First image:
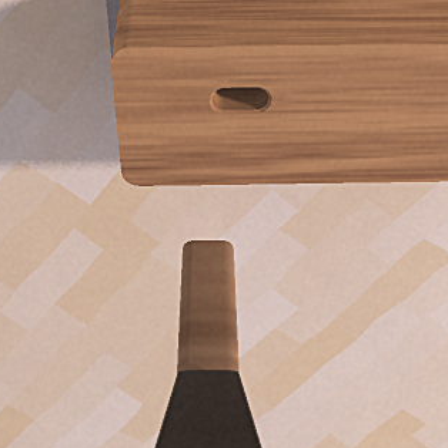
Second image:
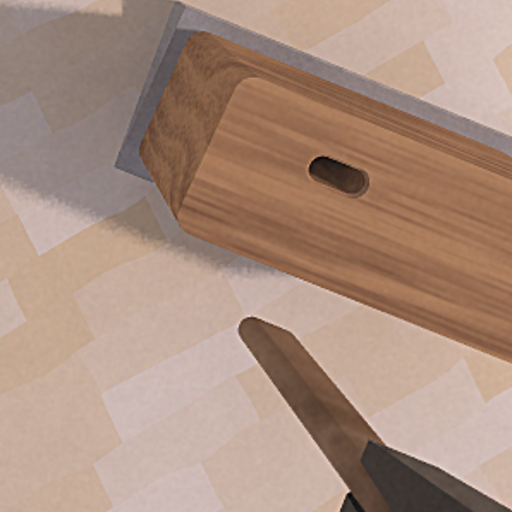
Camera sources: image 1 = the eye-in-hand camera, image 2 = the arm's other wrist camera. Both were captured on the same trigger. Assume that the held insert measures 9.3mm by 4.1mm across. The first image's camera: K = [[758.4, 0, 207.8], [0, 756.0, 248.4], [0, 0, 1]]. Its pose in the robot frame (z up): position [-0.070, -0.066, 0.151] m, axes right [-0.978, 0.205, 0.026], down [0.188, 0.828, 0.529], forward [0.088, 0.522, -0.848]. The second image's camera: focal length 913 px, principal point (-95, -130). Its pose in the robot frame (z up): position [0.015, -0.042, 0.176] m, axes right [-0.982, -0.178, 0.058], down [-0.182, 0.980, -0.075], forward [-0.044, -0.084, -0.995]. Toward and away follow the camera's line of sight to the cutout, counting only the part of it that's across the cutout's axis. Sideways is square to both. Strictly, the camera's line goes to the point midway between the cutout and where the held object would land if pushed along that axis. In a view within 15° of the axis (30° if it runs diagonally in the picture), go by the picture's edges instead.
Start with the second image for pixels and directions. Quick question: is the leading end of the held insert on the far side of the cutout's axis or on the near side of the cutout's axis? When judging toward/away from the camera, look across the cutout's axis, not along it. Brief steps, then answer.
The second image: tip at (266, 335), cutout at (338, 176)
The first image: tip at (208, 248), cutout at (240, 100)
Let g be the gap along the axis, d the offset away from the second image's camera, and s the offset to the right in the second image
s ≈ -24.2 mm
In the second image it looks 8.6 mm out along the axis: 0.55 g + 0.83 d + 0.11 s = 8.6
In the first image it looks -8.6 mm across the axis (right is positive): 0.81 d + 0.58 s = -8.6
Solving: g = 10.3 mm, d = 6.7 mm
Answer: Far side
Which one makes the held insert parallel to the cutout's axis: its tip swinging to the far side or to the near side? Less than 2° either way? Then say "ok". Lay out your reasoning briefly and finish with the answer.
If it were straight, the held insert would be seen about 37° from end-on
It's seen about 33° from end-on
Its back end leans 37 - 33 = 4° to the near side, so its tip points to the far side
Answer: Near side
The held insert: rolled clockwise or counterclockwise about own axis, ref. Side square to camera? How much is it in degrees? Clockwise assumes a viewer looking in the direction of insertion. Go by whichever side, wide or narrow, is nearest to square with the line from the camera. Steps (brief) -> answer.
Across its tip, its midline runs from (261, 347) to (271, 322)
Square to the camera, that would run from (255, 343) to (276, 327)
So it's rolled about 30° counterclockwise
Answer: Counterclockwise, 30°
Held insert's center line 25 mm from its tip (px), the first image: (208, 345)
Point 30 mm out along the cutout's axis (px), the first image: (252, 215)
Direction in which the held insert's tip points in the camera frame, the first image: [0.00, -0.60, 0.80]
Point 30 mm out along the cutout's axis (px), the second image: (445, 278)
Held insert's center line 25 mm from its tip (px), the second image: (345, 437)
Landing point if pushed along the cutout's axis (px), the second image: (242, 297)
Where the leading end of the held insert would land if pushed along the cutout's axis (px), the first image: (206, 211)
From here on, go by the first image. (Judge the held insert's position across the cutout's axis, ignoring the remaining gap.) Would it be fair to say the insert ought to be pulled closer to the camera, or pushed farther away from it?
pulled
